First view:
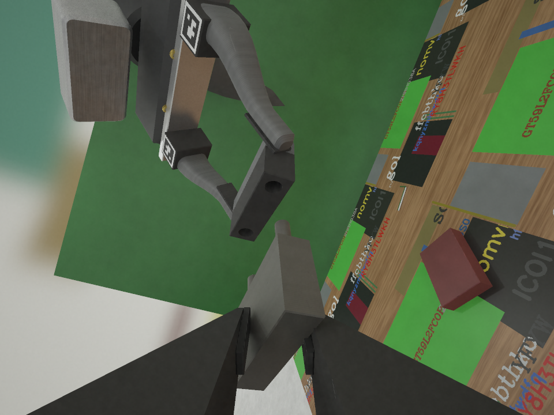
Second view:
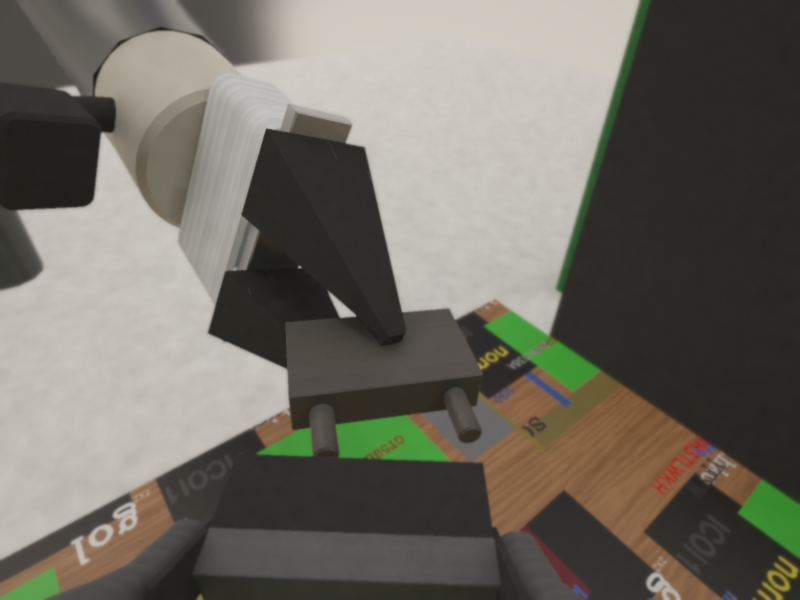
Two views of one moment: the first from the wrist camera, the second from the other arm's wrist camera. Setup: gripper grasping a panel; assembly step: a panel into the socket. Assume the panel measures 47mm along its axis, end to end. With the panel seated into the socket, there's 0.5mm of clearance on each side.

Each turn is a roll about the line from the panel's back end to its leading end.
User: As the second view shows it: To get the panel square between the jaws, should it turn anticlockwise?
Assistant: no
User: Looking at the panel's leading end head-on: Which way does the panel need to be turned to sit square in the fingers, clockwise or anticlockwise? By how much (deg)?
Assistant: 21° clockwise
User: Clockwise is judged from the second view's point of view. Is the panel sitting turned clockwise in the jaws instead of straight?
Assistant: no
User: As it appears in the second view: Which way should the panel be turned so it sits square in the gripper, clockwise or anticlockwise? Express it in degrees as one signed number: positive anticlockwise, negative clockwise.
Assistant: -21
